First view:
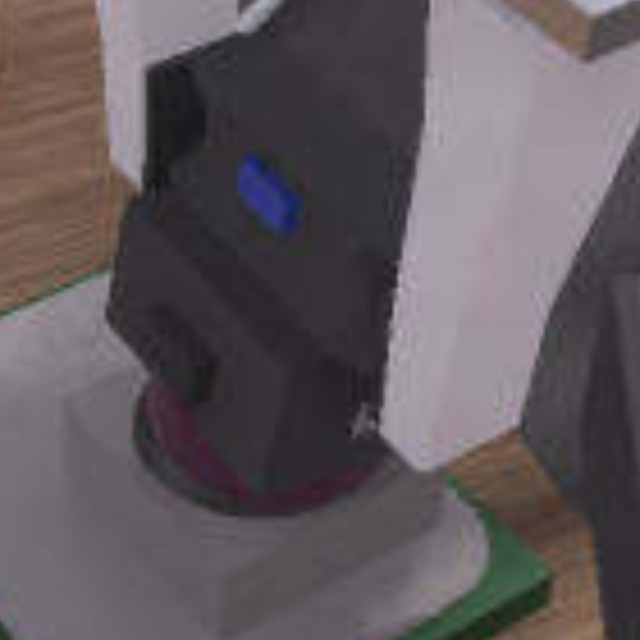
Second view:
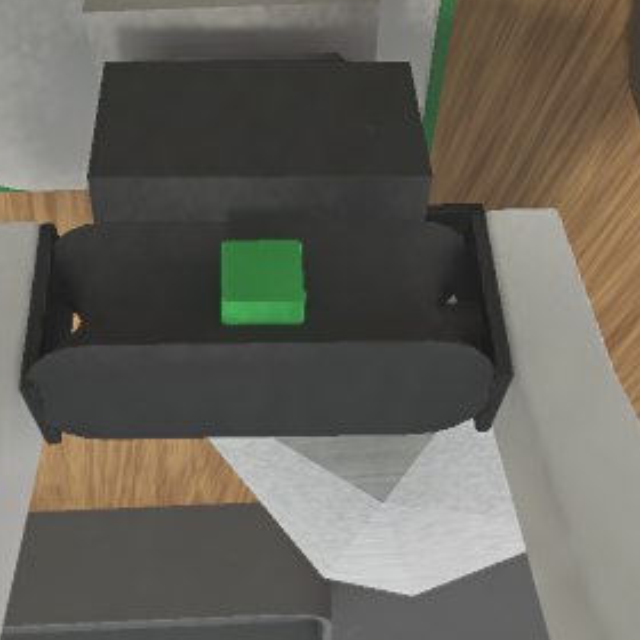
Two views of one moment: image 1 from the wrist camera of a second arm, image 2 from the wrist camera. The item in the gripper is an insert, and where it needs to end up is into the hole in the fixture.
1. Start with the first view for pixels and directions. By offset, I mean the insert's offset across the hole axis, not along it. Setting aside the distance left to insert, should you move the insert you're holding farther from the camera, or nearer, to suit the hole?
Farther
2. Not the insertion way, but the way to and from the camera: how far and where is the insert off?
1.6 mm too close to the camera
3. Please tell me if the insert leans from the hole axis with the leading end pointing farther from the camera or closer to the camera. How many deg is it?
Closer, 6°
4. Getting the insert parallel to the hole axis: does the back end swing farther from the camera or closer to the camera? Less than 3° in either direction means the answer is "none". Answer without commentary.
Closer
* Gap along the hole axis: 1.6 mm
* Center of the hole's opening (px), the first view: [255, 426]
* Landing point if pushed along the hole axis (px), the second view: [255, 102]
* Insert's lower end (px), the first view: [266, 427]
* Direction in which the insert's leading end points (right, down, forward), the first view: [-0.18, 0.81, 0.55]
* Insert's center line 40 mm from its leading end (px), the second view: [262, 370]
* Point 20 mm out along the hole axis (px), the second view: [241, 232]
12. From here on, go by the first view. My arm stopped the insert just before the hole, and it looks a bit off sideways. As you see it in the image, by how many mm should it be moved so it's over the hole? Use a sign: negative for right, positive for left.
+1.4 mm
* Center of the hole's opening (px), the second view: [239, 103]
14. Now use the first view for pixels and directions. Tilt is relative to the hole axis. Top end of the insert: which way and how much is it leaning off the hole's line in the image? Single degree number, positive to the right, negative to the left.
7°
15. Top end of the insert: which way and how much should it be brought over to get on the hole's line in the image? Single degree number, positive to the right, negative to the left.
-7°
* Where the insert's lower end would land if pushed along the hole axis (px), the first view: [265, 436]
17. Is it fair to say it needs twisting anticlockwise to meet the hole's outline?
Yes
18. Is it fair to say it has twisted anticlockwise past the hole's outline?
No
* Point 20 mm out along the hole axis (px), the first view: [262, 309]
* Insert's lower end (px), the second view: [256, 111]
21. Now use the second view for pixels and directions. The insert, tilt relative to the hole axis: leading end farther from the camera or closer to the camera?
Farther
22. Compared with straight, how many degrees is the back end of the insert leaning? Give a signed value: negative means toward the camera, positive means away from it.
-10°
